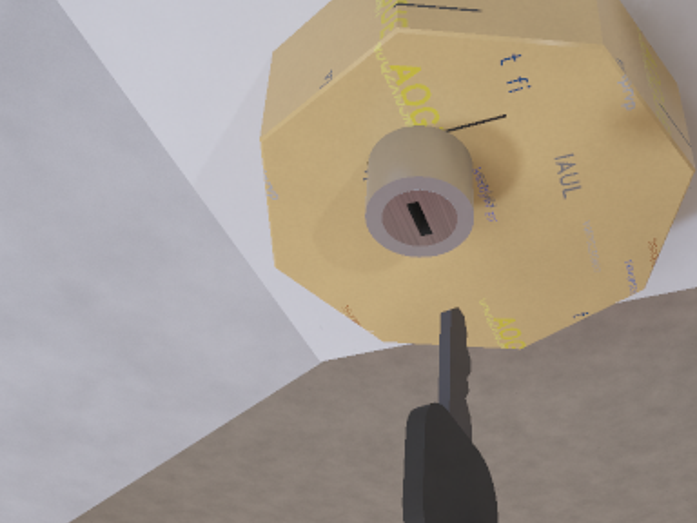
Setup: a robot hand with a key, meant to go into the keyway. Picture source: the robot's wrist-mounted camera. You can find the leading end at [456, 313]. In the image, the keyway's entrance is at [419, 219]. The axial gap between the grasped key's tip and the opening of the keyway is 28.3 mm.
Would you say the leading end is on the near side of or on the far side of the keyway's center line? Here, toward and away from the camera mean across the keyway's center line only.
near side
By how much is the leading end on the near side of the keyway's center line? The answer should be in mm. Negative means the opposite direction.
7.5
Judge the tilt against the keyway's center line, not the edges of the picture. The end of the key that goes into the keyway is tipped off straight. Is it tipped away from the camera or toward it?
away
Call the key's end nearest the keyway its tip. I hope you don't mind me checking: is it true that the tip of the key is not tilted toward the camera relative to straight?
Yes
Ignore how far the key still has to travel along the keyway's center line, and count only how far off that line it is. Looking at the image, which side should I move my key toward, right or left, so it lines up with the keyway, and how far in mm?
Left, 6.2 mm
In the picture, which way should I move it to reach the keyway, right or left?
left
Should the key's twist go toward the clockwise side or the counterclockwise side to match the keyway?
clockwise
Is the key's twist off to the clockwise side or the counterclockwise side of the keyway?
counterclockwise
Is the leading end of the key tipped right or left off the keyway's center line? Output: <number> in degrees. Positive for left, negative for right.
-1.0
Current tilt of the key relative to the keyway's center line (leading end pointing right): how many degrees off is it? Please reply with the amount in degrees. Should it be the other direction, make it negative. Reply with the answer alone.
1.0
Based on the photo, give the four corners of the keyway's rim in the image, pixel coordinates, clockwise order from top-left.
[406, 204], [418, 201], [432, 233], [421, 236]
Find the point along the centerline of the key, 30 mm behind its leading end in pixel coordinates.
[455, 470]
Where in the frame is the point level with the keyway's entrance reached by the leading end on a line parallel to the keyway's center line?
[454, 187]
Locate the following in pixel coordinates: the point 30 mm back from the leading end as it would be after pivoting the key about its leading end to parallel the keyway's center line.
[458, 477]
